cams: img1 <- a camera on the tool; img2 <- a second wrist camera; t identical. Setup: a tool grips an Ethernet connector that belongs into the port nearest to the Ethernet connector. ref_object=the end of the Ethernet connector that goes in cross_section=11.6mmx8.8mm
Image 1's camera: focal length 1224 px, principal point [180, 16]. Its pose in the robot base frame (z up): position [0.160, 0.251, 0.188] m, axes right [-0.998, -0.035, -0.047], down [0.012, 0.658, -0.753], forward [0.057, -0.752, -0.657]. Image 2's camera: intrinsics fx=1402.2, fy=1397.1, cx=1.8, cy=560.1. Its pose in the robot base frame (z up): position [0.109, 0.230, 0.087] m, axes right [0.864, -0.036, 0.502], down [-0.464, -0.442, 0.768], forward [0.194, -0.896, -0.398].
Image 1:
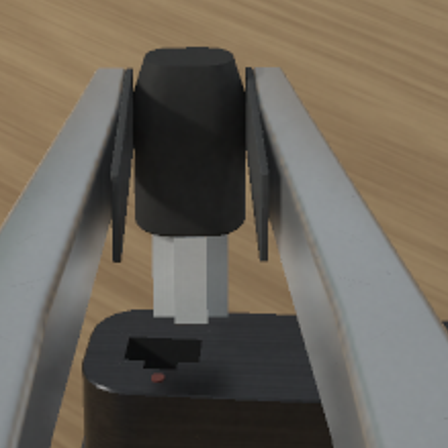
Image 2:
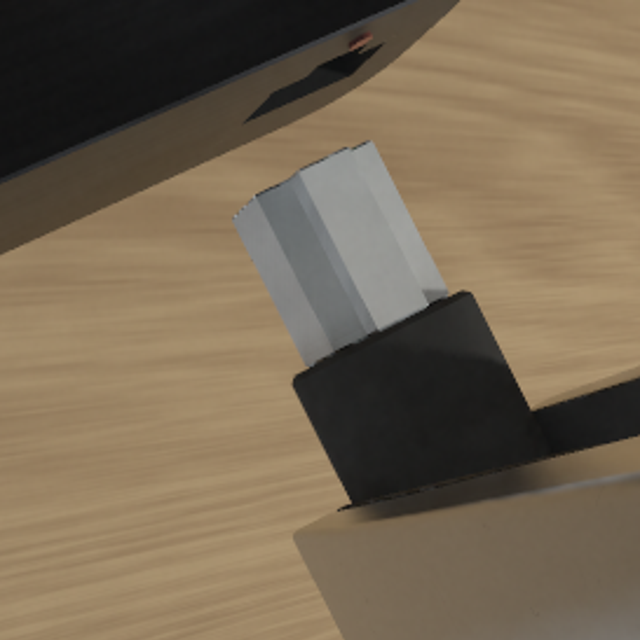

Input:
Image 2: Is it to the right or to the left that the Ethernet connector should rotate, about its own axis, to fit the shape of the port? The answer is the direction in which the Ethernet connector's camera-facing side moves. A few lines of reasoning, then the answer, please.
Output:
Across its tip, its midline runs from [242, 206] to [356, 151]
Matched to the port, that would run from [244, 204] to [353, 153]
So it's rolled about 5° to the left
So: Right
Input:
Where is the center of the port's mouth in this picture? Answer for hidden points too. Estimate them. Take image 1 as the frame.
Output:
[163, 349]
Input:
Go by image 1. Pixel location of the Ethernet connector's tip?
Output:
[190, 307]
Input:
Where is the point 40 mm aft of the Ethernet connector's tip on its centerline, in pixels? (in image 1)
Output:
[189, 68]
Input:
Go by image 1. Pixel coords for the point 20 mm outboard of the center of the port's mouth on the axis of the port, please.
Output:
[161, 235]
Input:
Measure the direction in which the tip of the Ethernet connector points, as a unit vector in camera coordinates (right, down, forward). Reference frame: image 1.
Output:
[0.01, 0.96, 0.28]
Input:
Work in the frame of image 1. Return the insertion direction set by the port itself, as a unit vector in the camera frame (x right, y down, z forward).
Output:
[0.01, 0.96, 0.28]
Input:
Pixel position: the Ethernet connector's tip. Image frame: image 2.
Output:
[299, 178]
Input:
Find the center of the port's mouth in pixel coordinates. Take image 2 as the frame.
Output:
[313, 83]
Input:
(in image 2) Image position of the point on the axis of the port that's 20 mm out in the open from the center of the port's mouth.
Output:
[418, 290]
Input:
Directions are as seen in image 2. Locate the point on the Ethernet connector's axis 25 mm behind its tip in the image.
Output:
[429, 435]
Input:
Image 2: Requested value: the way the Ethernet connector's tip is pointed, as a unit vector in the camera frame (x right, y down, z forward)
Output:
[-0.45, -0.89, -0.02]
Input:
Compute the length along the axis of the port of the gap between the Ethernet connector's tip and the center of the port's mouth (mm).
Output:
6.7 mm
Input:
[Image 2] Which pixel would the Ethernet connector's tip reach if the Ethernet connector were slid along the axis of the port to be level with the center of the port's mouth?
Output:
[264, 110]
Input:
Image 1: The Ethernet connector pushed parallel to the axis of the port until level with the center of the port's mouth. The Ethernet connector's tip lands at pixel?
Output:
[191, 344]
